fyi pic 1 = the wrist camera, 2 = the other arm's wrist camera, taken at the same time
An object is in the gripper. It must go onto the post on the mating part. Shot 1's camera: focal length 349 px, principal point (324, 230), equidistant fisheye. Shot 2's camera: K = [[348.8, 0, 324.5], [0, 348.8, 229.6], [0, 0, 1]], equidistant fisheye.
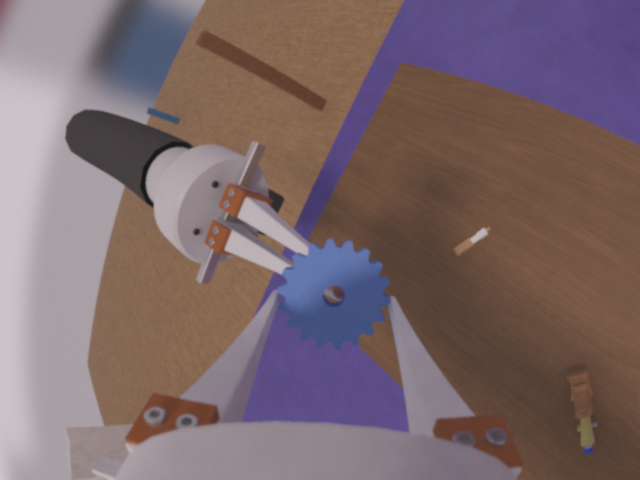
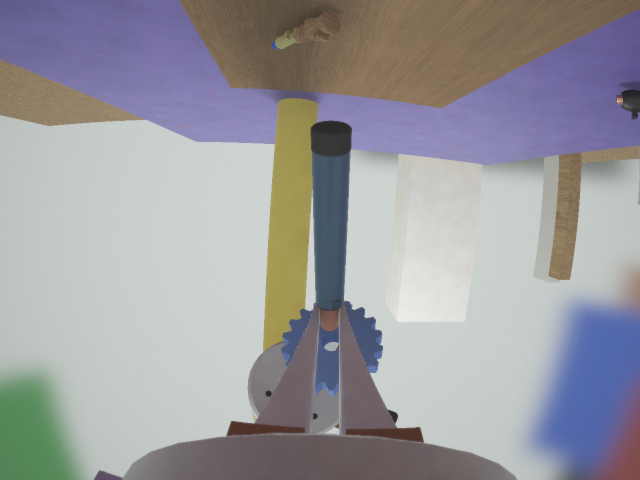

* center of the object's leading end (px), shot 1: (334, 292)
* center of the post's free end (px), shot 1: (339, 291)
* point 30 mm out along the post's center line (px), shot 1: (326, 303)
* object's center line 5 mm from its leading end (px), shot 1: (334, 294)
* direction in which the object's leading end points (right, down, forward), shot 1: [0.04, -0.01, 1.00]
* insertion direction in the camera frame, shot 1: [0.22, 0.00, 0.98]
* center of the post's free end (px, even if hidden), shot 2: (329, 325)
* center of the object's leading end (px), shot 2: (331, 342)
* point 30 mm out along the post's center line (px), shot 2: (329, 360)
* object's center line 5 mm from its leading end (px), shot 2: (332, 346)
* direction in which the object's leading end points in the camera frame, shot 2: [-0.08, -0.70, -0.71]
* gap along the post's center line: 11.3 mm
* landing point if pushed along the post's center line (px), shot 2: (332, 327)
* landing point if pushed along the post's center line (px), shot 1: (338, 288)
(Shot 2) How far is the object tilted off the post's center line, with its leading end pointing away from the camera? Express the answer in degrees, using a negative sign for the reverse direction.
-10
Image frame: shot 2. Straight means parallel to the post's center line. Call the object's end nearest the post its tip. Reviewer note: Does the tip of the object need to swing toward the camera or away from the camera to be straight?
The tip needs to swing 10° away from the camera.
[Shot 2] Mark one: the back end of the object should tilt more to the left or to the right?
left
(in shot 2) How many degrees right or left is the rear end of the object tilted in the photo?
4° right.
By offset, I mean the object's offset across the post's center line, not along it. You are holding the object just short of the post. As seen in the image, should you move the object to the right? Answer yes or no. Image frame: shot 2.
No
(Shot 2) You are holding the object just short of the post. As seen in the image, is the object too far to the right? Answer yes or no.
Yes
